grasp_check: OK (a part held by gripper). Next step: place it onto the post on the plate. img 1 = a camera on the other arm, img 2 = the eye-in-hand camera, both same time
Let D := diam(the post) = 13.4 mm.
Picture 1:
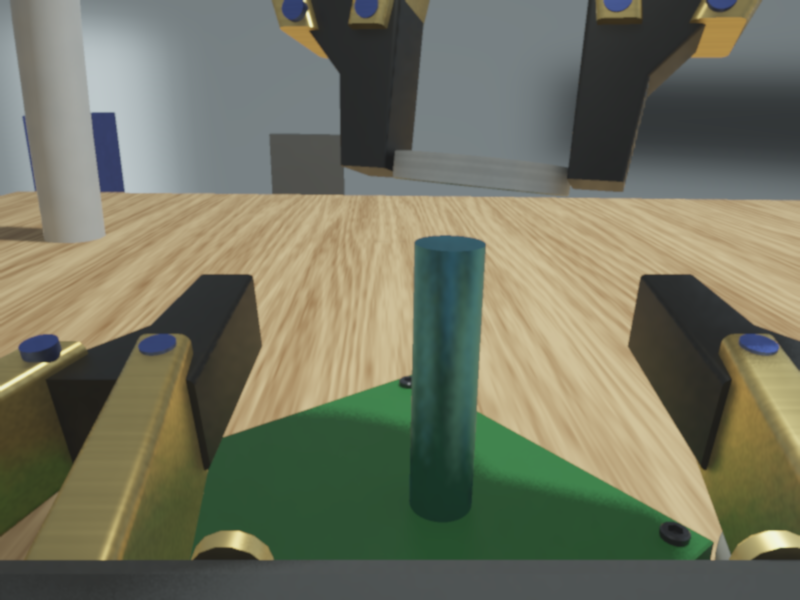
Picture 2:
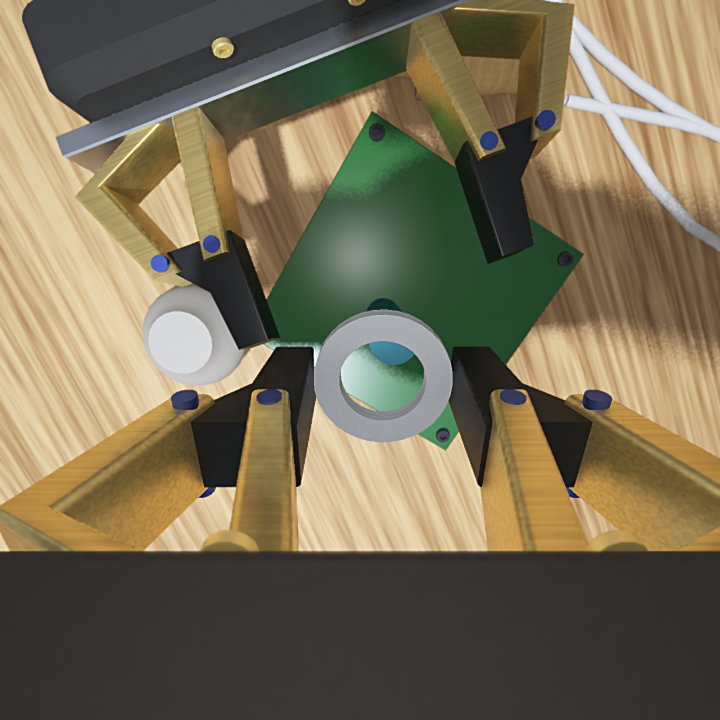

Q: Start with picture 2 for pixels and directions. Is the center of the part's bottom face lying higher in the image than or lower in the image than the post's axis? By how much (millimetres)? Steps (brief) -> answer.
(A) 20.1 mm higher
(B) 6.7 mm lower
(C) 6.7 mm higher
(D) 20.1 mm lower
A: Leading end at (382, 374), post at (393, 340)
Gap along the axis ≈ 9.7 mm
Pushed straight on, it lands at (380, 365)
Its miss has a component of 24.4 px down in the image
Scale that way ≈ 3.63 px/mm
Offset = 24.4 / 3.63 = 6.7 mm
=> B
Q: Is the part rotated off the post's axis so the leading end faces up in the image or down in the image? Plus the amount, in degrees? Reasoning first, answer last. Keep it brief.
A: Leading end at (382, 374)
10 mm back along its center line: (382, 390)
If it were straight, that would be at (384, 385)
The difference has a component of 6.0 px down in the image
At about 4.21 px/mm, that's 6.0 / 4.21 = 1.4 mm
Its rear end leans asin(1.4 / 10) = 8° that way, so its leading end points up in the image
=> 8° up
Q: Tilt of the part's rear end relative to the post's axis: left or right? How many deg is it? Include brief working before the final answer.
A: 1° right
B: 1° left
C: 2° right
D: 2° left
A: Leading end at (382, 374)
10 mm back along its center line: (382, 390)
If it were straight, that would be at (384, 385)
The difference has a component of 1.7 px left
At about 4.38 px/mm, that's 1.7 / 4.38 = 0.4 mm
Its rear end leans asin(0.4 / 10) = 2° that way, so its leading end points right
=> D
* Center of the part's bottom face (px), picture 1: (479, 187)
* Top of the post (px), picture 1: (450, 242)
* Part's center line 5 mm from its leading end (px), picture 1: (482, 160)
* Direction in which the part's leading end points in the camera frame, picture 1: [-0.10, 0.98, 0.18]
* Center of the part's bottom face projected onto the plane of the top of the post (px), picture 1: (477, 237)
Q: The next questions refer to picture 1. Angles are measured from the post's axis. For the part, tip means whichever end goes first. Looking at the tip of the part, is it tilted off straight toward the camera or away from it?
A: Toward
